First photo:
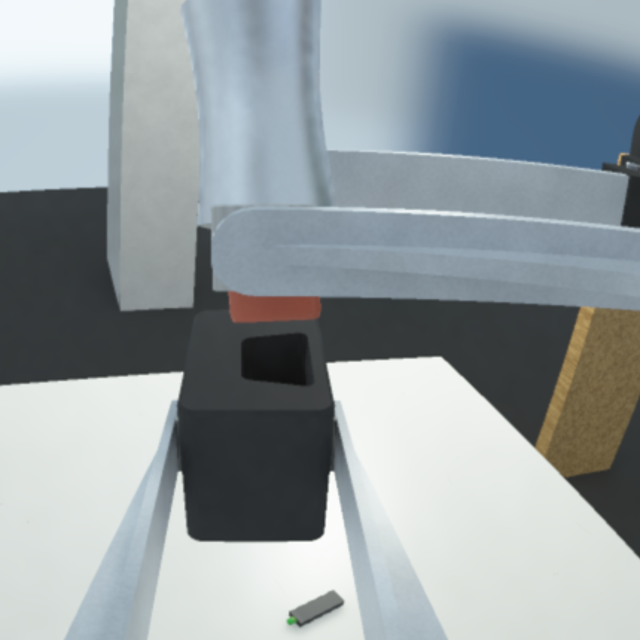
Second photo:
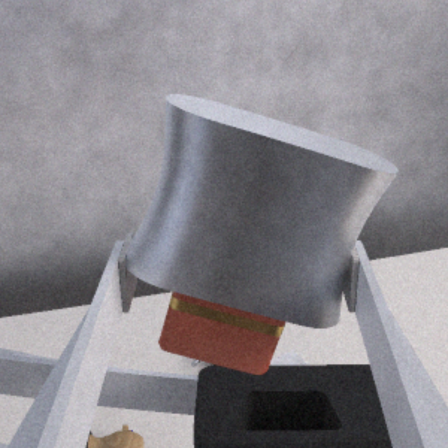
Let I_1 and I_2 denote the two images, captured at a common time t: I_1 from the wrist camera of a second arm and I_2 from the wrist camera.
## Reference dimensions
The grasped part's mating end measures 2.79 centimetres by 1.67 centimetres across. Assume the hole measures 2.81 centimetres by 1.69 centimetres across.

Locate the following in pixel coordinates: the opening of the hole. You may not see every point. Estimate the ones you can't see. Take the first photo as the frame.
(275, 357)
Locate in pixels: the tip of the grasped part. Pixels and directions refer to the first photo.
(274, 313)
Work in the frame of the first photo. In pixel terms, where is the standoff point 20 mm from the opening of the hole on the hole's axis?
(277, 279)
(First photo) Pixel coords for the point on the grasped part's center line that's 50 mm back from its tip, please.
(255, 68)
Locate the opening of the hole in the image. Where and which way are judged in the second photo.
(287, 410)
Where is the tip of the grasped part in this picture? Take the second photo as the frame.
(212, 347)
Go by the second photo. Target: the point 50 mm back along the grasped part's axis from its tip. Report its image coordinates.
(273, 163)
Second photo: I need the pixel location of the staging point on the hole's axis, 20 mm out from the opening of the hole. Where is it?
(290, 349)
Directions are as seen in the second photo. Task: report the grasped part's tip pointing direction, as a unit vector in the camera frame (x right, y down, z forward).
[-0.29, 0.89, 0.35]
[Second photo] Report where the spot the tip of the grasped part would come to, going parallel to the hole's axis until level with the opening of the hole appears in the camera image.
(214, 407)
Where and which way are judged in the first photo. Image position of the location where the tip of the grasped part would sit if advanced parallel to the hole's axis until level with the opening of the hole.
(273, 399)
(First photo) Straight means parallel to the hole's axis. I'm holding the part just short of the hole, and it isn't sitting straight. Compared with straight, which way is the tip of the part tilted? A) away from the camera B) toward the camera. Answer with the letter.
B
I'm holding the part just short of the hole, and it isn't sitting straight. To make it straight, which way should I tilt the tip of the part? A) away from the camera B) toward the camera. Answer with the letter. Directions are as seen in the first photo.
A
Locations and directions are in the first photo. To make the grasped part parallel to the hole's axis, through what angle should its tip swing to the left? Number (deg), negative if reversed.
+5
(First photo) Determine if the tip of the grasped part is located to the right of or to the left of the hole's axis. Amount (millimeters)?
0 mm
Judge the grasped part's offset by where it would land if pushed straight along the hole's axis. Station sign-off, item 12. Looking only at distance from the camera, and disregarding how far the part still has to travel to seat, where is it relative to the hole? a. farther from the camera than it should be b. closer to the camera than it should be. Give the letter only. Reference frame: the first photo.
b
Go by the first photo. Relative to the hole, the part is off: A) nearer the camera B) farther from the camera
A
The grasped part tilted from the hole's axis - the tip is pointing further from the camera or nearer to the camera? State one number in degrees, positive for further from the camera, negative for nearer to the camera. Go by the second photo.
-5
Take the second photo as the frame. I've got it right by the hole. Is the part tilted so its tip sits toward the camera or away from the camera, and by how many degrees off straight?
Tip toward the camera, 5°
